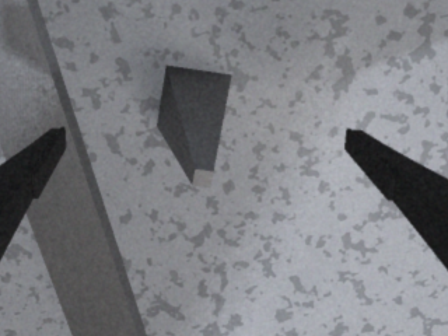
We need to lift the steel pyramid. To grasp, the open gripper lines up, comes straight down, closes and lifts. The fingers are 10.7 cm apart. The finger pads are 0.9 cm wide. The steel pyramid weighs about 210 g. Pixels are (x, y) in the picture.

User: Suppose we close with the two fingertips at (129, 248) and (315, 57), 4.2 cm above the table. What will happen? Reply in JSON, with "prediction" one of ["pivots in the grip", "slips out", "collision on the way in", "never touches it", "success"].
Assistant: {"prediction": "slips out"}
